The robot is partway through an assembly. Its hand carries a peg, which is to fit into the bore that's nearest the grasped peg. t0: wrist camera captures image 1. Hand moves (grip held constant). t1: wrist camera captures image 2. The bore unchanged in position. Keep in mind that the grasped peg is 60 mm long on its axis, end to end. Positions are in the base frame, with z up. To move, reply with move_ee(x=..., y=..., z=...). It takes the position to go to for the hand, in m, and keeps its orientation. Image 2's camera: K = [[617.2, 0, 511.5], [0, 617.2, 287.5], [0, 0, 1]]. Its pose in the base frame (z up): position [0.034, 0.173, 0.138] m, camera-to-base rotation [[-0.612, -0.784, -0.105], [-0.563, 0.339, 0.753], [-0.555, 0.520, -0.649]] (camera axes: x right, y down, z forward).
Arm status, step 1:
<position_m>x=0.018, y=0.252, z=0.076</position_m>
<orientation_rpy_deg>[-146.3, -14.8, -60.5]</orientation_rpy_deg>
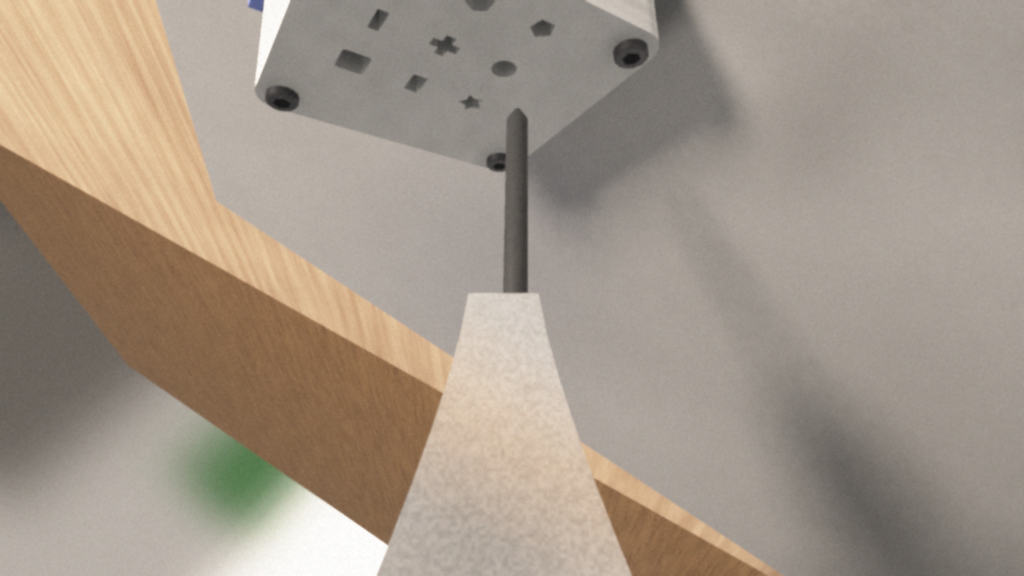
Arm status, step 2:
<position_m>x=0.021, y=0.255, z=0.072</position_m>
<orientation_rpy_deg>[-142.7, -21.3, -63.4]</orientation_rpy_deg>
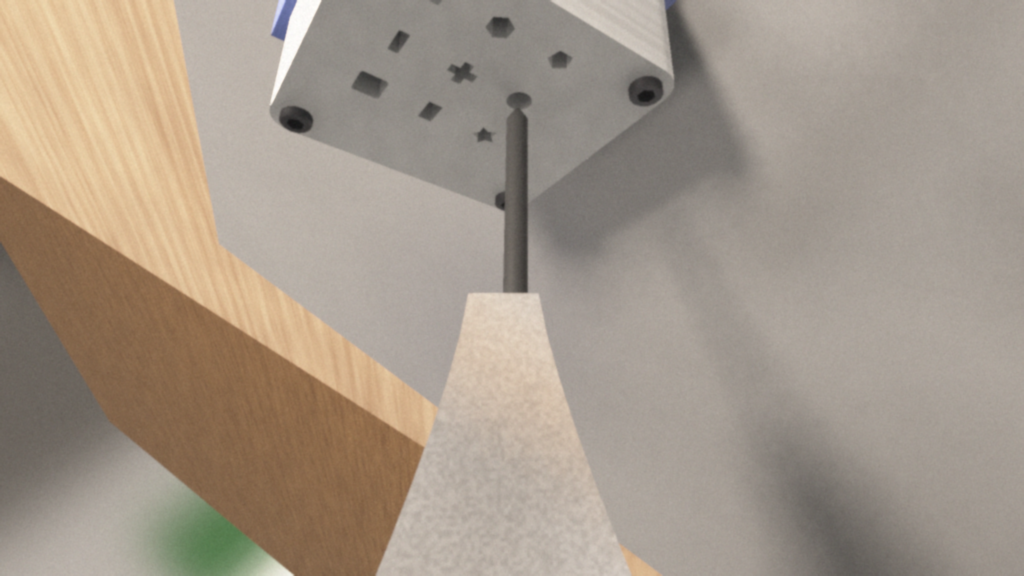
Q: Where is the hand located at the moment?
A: x=0.021, y=0.255, z=0.072

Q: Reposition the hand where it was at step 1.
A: move_ee(x=0.018, y=0.252, z=0.076)
